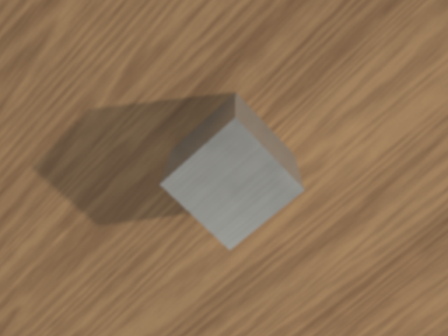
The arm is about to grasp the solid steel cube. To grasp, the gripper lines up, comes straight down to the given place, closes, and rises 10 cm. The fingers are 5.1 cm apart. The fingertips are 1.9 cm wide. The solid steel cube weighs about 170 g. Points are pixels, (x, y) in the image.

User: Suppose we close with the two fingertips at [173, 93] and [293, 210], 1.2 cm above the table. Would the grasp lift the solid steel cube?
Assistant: Yes
